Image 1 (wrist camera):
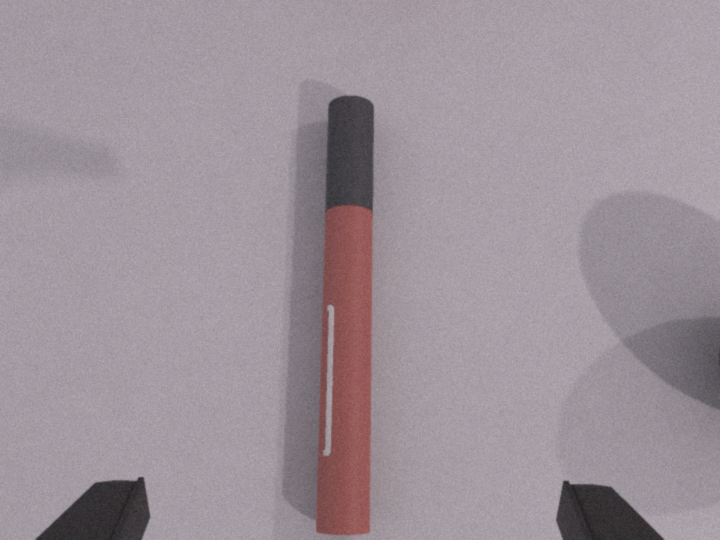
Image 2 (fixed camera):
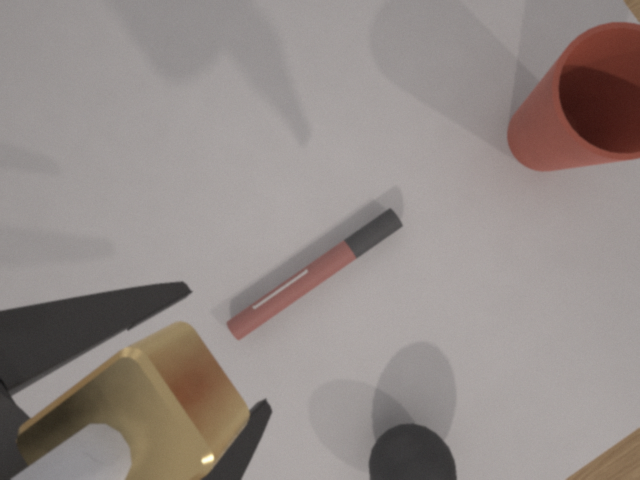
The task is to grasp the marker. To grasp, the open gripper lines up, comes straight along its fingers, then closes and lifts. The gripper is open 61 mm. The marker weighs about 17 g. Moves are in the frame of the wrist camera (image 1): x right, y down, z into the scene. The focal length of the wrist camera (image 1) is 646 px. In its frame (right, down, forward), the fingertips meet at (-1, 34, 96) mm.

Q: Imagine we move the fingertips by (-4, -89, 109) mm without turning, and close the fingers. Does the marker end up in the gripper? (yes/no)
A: no

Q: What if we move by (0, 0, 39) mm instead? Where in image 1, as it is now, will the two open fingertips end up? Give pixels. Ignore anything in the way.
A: (209, 430) and (501, 433)
